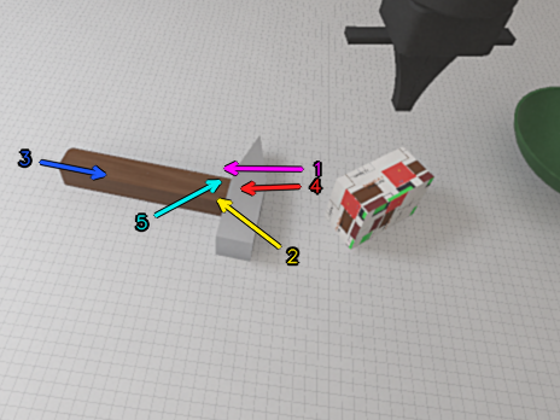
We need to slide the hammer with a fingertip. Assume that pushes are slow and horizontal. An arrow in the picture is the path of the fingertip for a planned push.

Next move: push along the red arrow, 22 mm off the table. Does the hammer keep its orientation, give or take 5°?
No.
